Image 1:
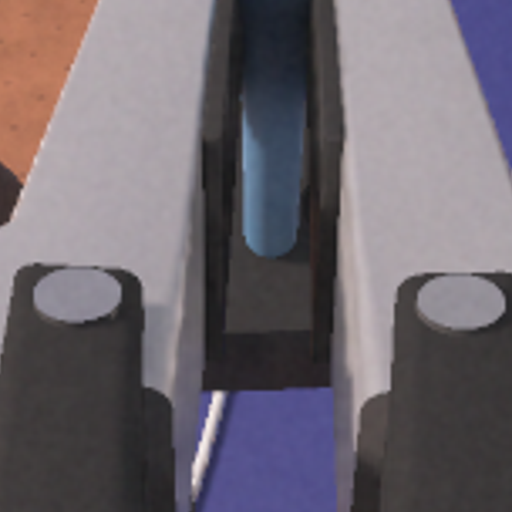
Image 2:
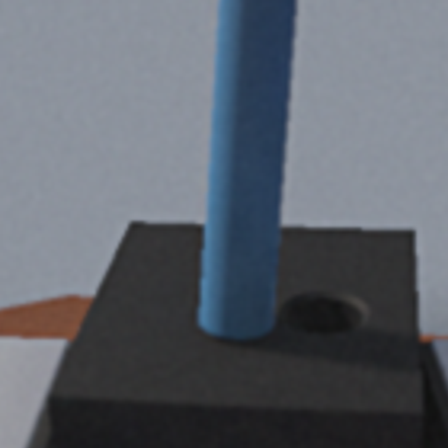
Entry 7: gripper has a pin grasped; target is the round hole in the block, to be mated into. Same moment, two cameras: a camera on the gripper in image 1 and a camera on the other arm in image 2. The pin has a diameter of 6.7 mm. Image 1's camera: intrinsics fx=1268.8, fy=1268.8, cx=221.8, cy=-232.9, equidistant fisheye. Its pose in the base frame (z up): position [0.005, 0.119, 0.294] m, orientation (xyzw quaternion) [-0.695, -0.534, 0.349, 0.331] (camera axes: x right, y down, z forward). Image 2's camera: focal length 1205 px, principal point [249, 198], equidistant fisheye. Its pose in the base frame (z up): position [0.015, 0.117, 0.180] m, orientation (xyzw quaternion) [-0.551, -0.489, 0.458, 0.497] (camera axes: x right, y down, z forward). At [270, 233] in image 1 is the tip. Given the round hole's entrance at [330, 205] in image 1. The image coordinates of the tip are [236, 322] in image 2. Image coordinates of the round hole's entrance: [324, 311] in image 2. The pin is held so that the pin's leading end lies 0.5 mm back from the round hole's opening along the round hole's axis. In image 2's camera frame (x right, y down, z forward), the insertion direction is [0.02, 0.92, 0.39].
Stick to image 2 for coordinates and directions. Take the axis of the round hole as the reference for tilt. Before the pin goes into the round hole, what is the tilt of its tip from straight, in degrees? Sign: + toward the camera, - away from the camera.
+4°
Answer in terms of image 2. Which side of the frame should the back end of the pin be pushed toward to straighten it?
Left
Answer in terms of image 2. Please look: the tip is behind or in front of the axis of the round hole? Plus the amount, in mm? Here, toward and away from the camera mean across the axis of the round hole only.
in front, 3.0 mm
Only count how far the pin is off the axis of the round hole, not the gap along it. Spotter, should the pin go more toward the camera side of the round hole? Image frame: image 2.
No
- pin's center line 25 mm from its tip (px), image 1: [272, 149]
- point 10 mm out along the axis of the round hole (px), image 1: [329, 179]
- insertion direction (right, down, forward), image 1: [0.10, 0.63, 0.77]
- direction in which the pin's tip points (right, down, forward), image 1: [0.02, 0.69, 0.72]
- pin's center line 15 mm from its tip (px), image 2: [246, 167]
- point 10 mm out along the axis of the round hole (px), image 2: [325, 214]
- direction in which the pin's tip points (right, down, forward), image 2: [-0.06, 0.94, 0.32]
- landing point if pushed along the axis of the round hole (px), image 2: [236, 327]
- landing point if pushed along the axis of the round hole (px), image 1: [271, 235]
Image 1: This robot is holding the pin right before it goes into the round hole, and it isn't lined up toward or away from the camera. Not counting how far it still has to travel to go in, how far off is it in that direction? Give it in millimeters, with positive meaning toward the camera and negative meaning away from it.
+3.0 mm
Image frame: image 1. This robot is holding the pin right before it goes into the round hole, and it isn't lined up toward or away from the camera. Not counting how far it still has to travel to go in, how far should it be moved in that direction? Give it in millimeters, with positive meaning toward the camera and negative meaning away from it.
-3.0 mm
